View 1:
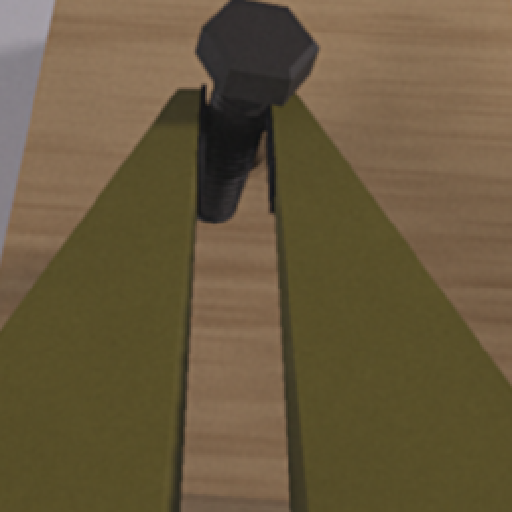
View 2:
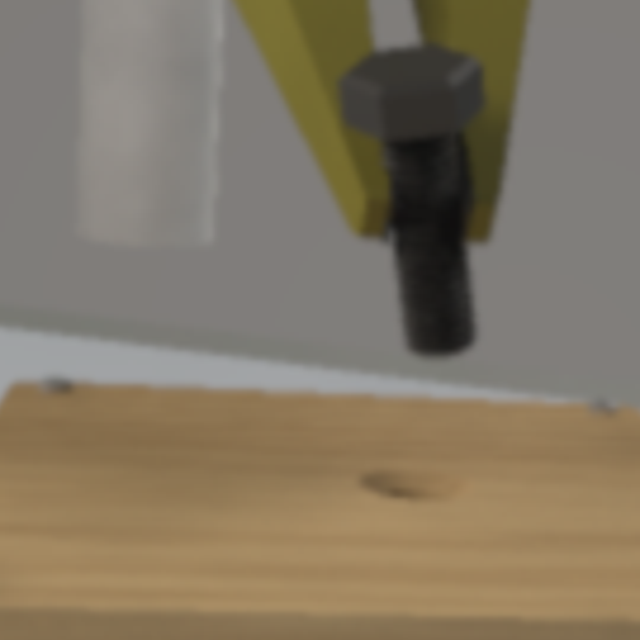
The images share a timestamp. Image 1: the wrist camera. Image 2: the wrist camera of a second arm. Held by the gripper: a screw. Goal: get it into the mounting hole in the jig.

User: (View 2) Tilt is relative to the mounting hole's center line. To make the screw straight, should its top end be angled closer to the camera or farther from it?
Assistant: It should be angled farther from the camera.
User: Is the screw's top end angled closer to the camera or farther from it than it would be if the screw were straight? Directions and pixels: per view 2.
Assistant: It's angled closer to the camera.
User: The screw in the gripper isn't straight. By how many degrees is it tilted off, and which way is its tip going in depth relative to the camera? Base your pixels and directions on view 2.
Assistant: 19.0°, tip away from the camera
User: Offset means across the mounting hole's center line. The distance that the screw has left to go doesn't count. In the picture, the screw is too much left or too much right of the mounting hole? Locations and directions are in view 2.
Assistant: Too much right
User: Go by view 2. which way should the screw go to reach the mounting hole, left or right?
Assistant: left
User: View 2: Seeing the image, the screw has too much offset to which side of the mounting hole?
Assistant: The right
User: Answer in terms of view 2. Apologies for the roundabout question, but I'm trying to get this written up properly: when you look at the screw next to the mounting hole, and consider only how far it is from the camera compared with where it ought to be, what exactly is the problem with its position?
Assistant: It's too far from the camera
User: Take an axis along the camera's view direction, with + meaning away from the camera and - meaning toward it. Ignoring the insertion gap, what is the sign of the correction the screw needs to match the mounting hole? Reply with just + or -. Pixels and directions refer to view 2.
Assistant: -
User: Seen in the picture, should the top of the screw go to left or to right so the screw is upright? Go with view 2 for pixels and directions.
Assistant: right
